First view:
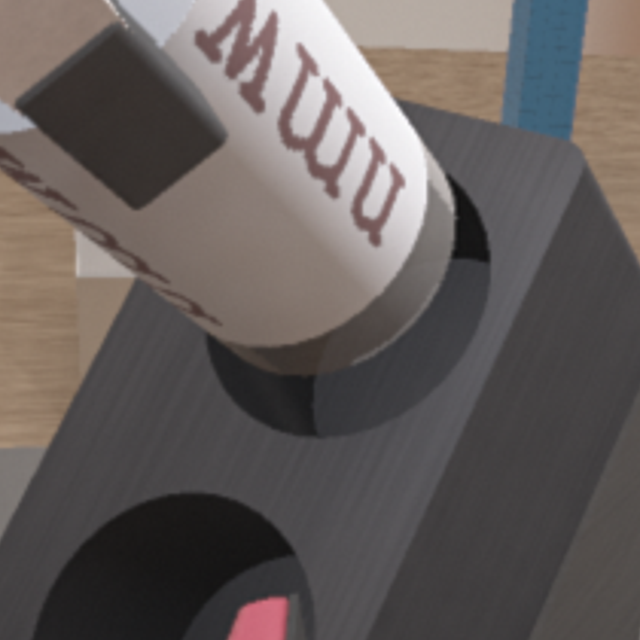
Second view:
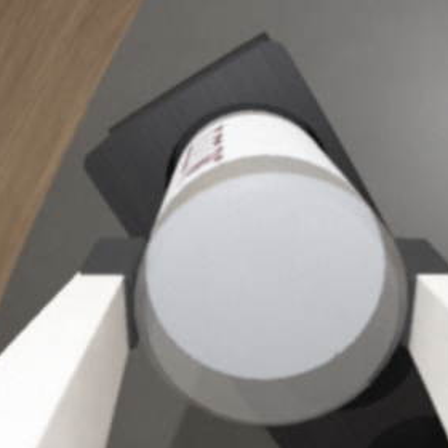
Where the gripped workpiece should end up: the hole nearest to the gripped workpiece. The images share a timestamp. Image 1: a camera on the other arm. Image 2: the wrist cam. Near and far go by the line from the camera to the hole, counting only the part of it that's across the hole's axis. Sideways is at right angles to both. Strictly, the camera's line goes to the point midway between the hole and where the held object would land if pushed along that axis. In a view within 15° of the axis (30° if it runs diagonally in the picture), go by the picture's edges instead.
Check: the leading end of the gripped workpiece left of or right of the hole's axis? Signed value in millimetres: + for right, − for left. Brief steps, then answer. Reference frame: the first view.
Leading end at (329, 251), hole at (342, 289)
Gap along the axis ≈ 10.5 mm
Pushed straight in, it lands at (356, 279)
Its miss has a component of 17.1 px right
Scale that way ≈ 6.04 px/mm
Offset = 17.1 / 6.04 = 2.8 mm
Final answer: 2.8
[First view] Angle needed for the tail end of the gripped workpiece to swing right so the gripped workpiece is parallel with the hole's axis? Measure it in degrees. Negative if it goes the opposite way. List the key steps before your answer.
Leading end at (329, 251)
30 mm back along its center line: (239, 156)
If it were straight, that would be at (238, 157)
The difference has a component of 0.9 px right
At about 7.17 px/mm, that's 0.9 / 7.17 = 0.1 mm
Its tail end leans asin(0.1 / 30) = 0° that way
Final answer: 0
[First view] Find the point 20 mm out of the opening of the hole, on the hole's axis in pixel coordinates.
(288, 235)
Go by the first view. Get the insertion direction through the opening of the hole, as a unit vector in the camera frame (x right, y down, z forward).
[0.34, 0.33, 0.88]
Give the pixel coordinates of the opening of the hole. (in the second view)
(249, 186)
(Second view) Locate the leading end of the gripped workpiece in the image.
(251, 184)
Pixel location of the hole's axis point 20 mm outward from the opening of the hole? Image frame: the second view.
(252, 202)
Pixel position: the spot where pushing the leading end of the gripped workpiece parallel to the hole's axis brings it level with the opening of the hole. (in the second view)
(249, 177)
